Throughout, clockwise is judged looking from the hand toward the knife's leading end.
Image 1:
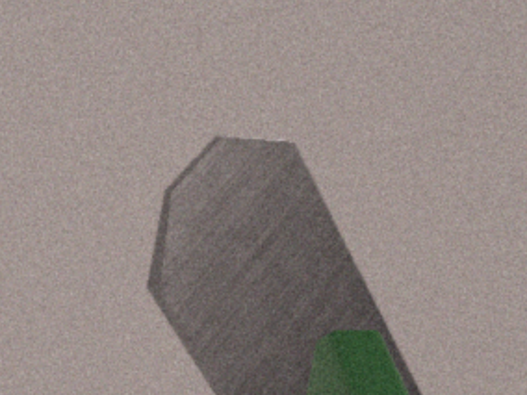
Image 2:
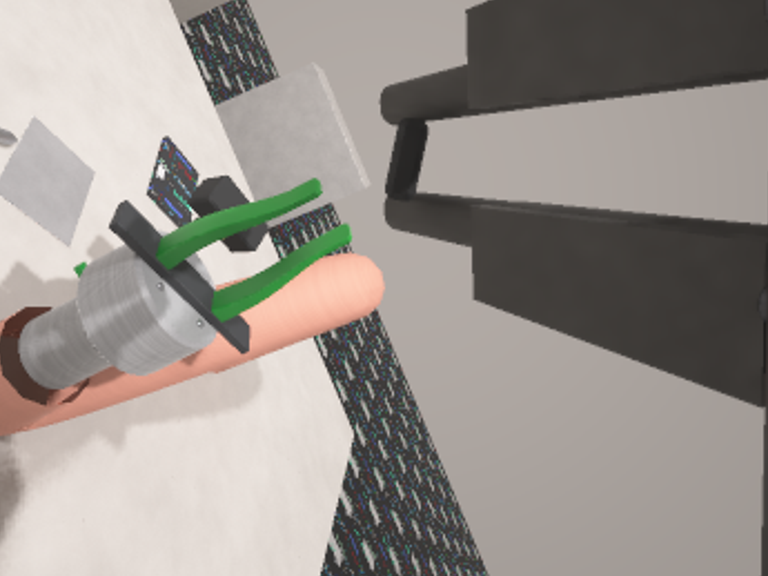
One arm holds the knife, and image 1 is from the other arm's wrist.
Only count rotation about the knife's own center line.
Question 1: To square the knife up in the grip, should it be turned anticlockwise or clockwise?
anticlockwise

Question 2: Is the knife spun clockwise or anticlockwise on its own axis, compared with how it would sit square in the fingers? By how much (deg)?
14 deg clockwise
